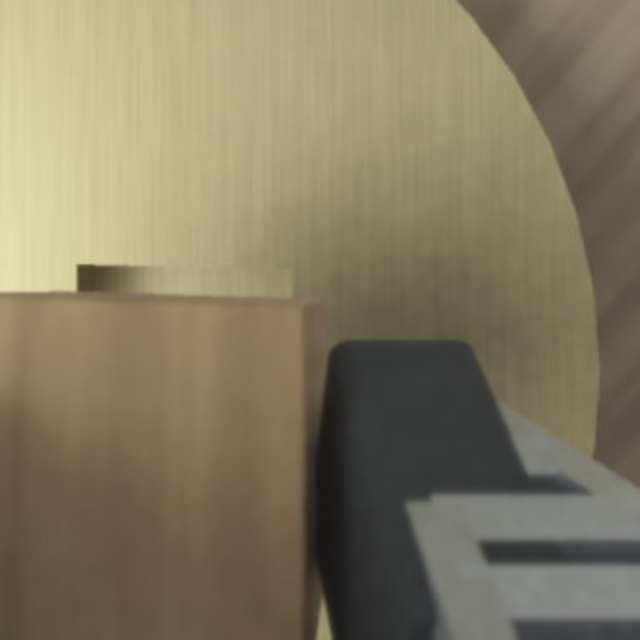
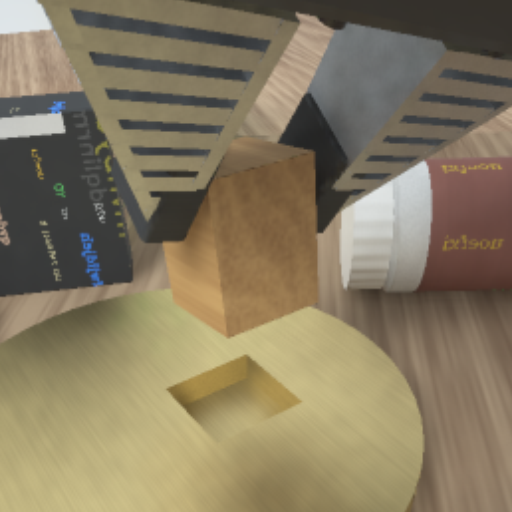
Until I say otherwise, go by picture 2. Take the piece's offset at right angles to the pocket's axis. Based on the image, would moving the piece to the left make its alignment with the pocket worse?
No
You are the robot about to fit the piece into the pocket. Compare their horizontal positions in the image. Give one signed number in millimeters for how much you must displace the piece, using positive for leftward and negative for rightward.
+4.3 mm
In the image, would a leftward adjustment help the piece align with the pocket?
Yes
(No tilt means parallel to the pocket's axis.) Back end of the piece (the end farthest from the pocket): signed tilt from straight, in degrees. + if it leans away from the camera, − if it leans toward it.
6°
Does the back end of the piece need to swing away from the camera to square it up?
No
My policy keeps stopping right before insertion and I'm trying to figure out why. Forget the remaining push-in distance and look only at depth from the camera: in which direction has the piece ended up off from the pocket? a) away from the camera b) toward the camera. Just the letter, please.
a
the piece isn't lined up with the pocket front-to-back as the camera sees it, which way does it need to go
forward, toward the camera
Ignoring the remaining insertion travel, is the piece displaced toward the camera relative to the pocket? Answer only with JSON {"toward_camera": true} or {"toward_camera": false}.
{"toward_camera": false}
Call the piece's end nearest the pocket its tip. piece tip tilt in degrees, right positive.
3
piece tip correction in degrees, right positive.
-3
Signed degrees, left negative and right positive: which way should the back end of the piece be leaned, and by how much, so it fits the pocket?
+3°
